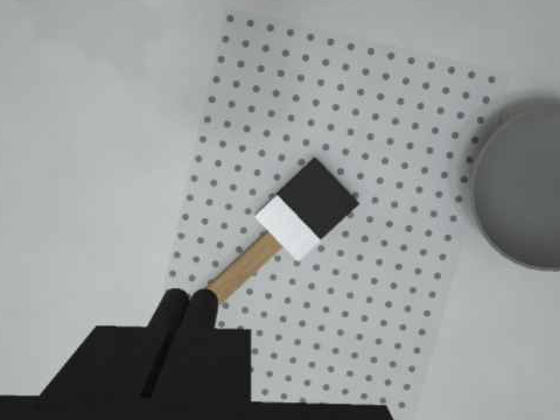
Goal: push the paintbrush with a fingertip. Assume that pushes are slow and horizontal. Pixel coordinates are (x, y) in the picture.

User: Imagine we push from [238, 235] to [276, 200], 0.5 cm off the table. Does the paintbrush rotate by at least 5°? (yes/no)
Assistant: yes
